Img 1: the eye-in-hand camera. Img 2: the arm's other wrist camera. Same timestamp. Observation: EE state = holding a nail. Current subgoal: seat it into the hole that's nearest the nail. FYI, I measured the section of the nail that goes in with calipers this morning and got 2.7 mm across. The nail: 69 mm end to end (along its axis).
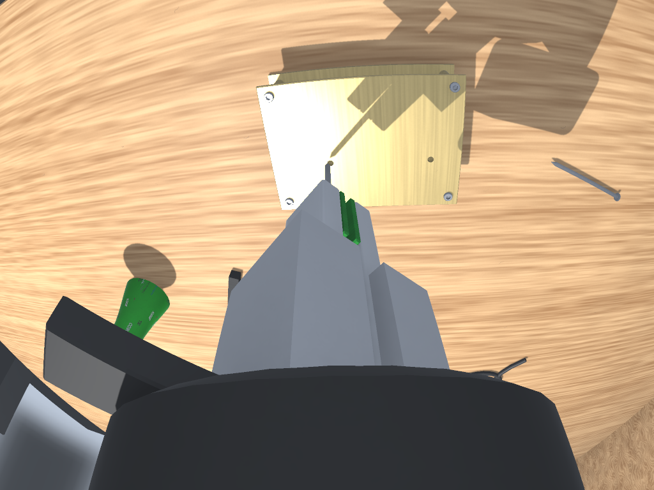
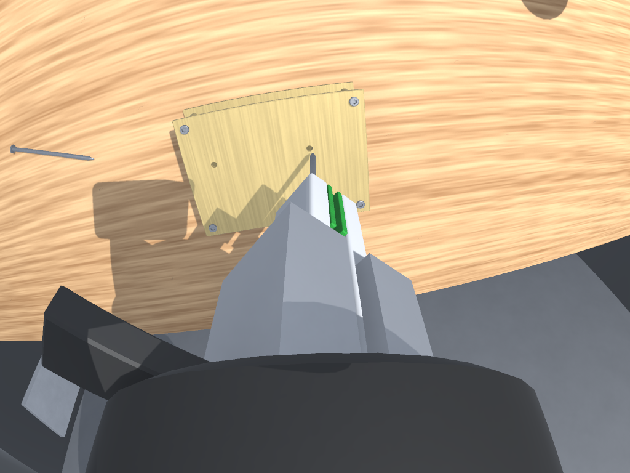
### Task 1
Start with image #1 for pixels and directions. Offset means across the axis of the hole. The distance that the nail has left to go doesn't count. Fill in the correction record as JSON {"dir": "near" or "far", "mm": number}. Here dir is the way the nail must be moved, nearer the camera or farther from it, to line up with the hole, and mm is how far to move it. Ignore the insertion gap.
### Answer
{"dir": "far", "mm": 1.1}
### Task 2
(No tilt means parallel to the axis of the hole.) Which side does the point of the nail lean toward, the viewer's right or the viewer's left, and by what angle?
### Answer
The viewer's left, 5°
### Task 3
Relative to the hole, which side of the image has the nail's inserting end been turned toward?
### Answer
Left
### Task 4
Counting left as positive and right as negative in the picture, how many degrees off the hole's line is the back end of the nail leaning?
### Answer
-5°
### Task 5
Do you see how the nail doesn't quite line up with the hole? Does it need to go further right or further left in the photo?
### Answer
It needs to go further right.
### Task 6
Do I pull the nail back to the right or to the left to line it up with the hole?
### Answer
right
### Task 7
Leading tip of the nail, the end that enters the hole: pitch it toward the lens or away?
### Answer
Toward the lens
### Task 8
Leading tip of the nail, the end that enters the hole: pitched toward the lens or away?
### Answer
Away
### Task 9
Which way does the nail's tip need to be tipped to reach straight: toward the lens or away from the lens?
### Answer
Toward the lens, by 6°.
